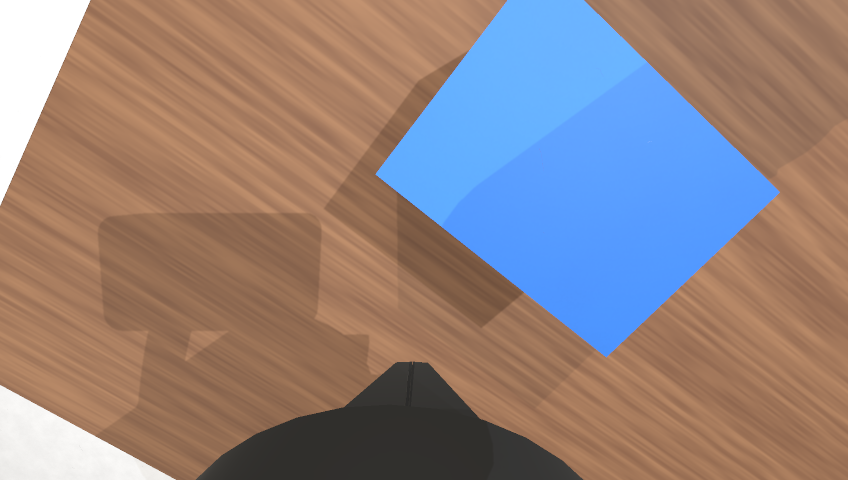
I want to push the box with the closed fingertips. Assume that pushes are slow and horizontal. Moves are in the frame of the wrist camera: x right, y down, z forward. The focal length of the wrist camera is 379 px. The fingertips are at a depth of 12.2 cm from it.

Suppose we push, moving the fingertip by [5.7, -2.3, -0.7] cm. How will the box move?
It slides, and turns counterclockwise by about 20° (seen from above).

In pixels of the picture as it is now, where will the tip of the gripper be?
[597, 298]

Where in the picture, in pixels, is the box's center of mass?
[541, 172]

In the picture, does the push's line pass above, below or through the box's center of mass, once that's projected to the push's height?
Below it

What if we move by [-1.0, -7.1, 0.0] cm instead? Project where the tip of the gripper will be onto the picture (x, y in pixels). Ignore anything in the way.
[379, 146]

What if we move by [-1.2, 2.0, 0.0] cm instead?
[376, 428]
